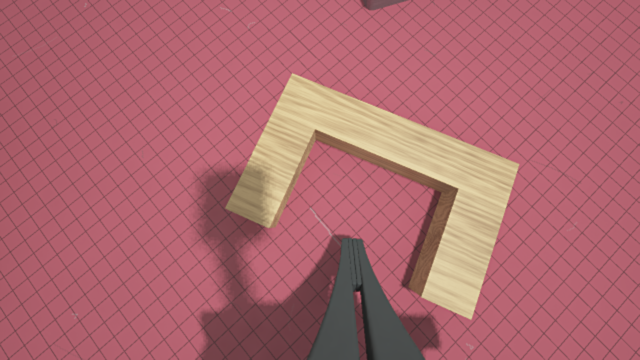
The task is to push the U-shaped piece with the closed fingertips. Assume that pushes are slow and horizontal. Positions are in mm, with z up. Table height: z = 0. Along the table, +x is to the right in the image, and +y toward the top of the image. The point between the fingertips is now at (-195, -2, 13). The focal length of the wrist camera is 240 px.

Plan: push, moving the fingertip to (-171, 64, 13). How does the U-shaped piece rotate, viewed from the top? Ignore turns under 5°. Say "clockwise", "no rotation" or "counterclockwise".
no rotation

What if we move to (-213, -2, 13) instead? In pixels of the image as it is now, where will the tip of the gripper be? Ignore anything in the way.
(319, 241)

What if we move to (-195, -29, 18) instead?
(353, 295)
